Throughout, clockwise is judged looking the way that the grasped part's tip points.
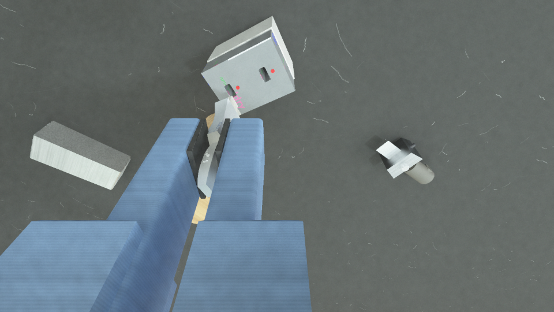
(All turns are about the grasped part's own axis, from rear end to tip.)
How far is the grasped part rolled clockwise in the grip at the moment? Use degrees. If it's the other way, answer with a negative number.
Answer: -22

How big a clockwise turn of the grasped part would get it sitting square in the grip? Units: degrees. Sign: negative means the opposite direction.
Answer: 22
